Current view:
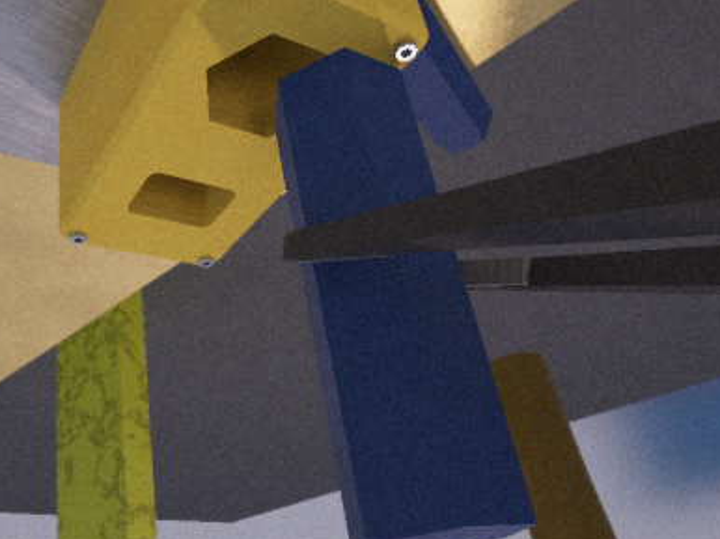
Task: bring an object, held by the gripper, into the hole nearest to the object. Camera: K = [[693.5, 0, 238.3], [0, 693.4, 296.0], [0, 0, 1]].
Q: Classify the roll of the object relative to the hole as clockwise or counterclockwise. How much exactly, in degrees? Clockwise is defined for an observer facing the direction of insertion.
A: 0°
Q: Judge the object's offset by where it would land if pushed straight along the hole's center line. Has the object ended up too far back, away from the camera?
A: Yes
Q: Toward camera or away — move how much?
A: 7.3 mm toward the camera.
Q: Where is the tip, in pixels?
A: (335, 100)
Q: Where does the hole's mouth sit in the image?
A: (269, 90)
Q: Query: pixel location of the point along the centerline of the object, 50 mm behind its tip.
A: (379, 288)
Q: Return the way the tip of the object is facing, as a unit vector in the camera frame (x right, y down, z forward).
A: [-0.12, -0.88, 0.45]
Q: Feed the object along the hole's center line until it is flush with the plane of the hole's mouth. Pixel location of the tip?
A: (334, 96)
